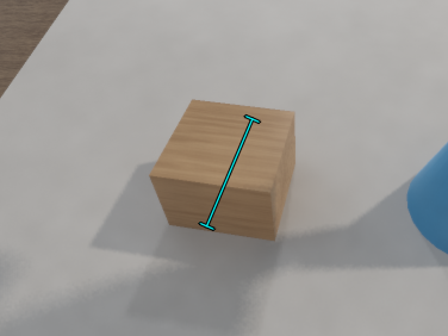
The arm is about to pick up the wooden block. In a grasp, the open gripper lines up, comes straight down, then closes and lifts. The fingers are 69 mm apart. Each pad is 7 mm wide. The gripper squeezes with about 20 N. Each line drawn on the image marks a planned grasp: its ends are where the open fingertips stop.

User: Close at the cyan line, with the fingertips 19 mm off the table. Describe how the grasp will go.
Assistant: It's held firmly, and lifts cleanly.
